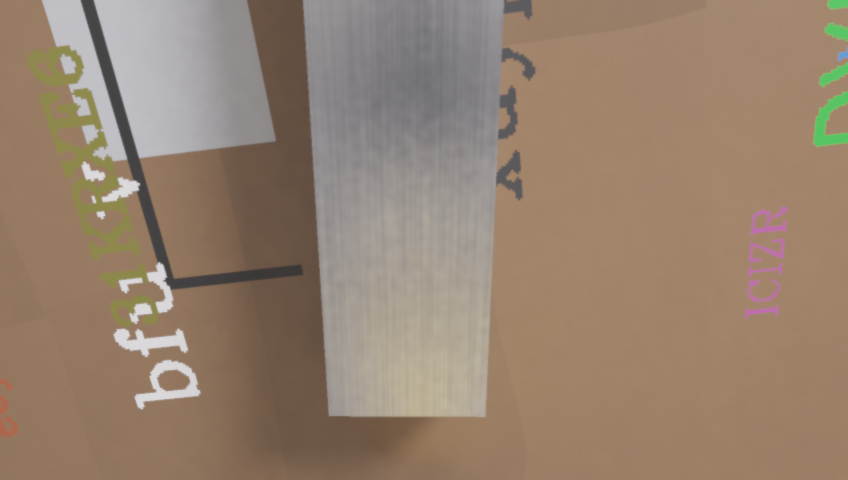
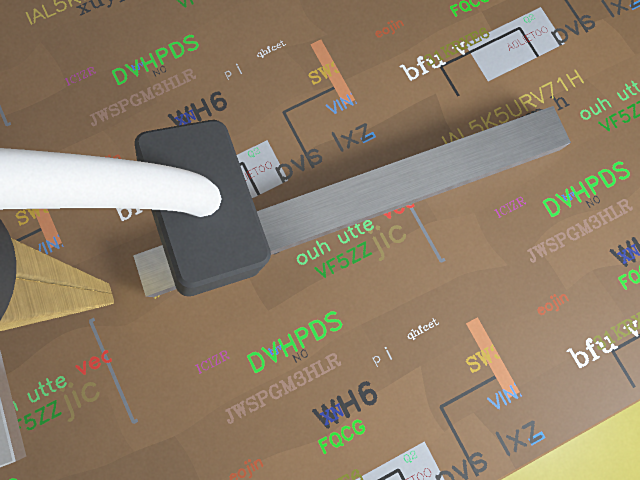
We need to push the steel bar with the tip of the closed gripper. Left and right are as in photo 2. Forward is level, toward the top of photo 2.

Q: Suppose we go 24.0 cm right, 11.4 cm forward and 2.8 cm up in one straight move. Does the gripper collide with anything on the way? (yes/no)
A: yes
